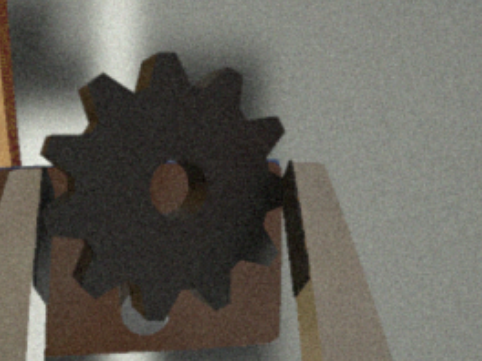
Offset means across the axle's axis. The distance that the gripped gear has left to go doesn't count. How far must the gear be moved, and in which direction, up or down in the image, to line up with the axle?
31.5 mm down
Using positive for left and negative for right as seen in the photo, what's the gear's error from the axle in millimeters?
-3.2 mm
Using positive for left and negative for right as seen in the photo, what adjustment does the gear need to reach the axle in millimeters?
+3.2 mm
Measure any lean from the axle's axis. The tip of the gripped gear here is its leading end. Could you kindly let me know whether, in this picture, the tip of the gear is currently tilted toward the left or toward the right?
The tip is tilted toward the left.
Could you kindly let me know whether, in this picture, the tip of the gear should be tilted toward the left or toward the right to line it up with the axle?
The tip should be tilted toward the right.
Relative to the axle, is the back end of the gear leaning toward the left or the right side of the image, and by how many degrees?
Toward the right side, 13 degrees
